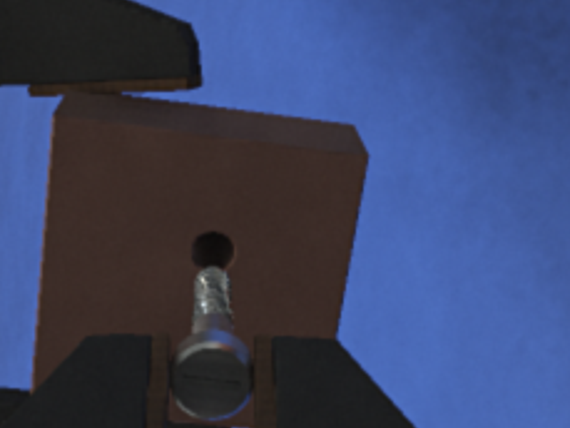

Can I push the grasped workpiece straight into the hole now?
Yes. It's lined up and straight, so push it straight in.
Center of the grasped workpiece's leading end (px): (213, 283)
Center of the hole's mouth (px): (213, 252)
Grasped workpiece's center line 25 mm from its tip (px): (211, 374)
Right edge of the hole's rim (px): (234, 252)
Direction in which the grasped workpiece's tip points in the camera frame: [-0.01, -0.38, 0.93]
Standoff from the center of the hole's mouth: 11 mm
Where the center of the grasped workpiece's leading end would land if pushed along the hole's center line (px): (213, 252)
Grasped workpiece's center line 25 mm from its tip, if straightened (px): (211, 374)
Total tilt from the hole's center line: 0°
